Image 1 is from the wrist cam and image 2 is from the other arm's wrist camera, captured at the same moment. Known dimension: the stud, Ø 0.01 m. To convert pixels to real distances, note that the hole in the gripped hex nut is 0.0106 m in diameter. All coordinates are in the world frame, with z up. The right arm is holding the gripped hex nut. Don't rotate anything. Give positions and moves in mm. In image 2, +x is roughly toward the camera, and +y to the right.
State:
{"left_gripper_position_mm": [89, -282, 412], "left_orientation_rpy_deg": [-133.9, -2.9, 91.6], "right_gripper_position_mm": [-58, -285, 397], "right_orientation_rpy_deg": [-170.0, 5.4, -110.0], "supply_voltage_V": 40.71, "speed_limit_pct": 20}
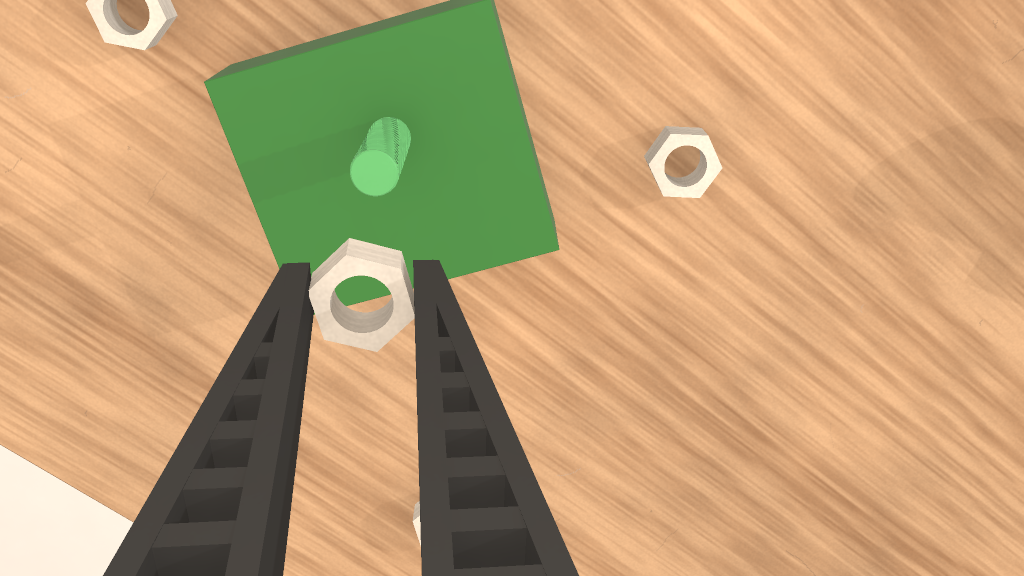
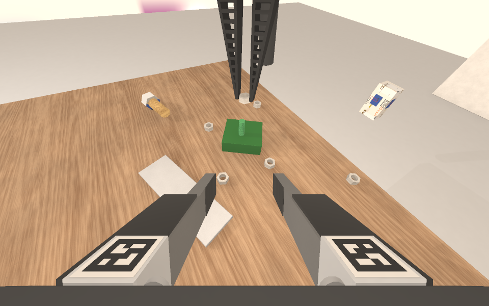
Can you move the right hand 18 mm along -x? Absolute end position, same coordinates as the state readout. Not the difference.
[-76, -285, 397]
